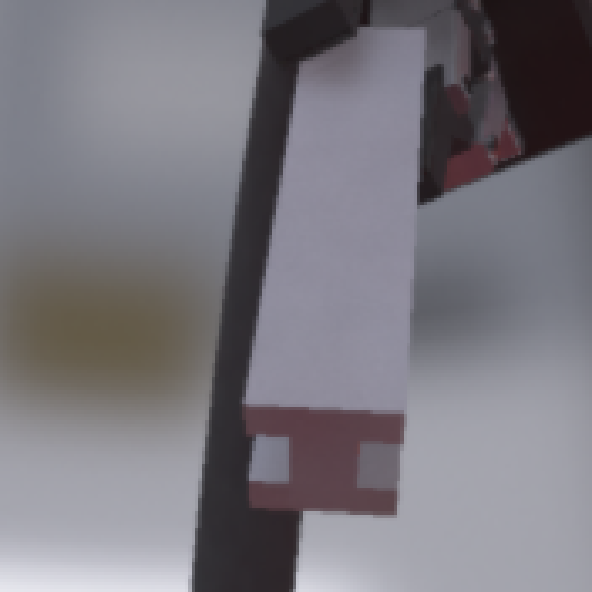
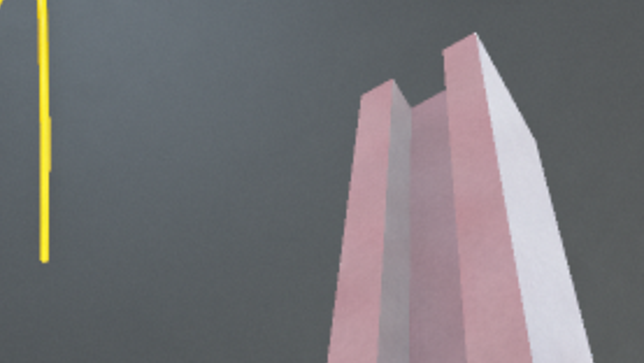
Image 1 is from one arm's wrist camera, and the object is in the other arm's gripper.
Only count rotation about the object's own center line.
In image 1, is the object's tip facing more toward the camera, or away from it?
Toward
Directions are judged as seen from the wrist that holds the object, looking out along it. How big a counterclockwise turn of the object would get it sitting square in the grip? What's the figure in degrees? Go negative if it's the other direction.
-29
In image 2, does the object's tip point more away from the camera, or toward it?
Away
